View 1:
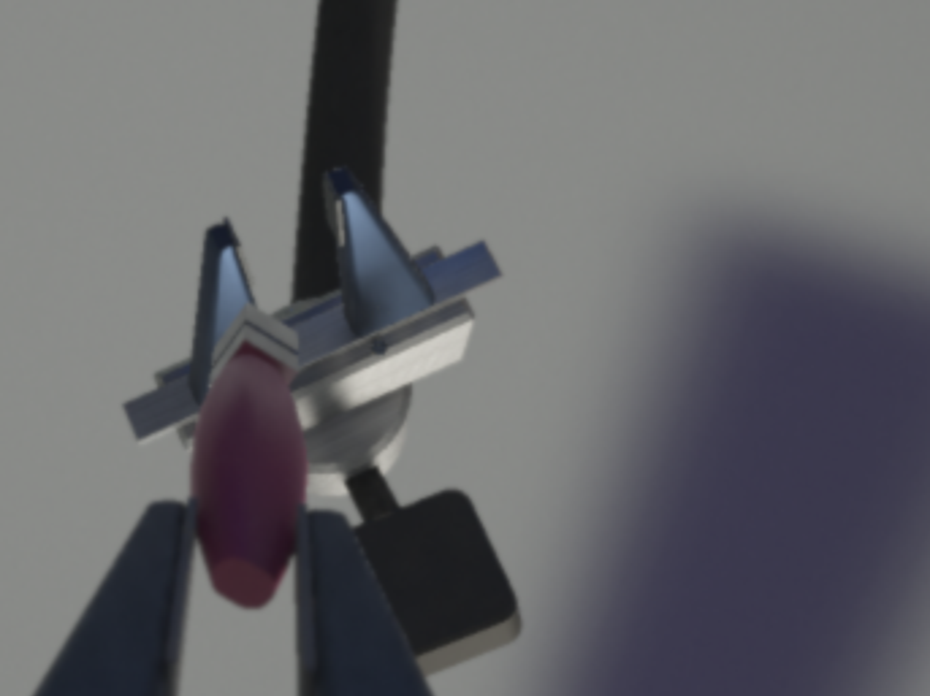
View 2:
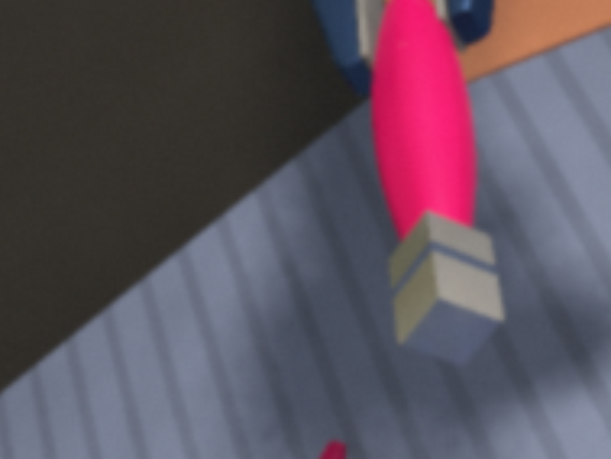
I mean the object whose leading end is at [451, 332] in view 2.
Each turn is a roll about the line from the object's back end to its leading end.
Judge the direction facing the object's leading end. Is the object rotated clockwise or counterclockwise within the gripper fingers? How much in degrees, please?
counterclockwise, 31°

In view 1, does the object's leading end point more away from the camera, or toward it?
away

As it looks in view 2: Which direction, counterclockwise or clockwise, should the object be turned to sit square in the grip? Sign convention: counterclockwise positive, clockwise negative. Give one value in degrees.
-31

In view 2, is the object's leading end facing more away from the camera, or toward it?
toward
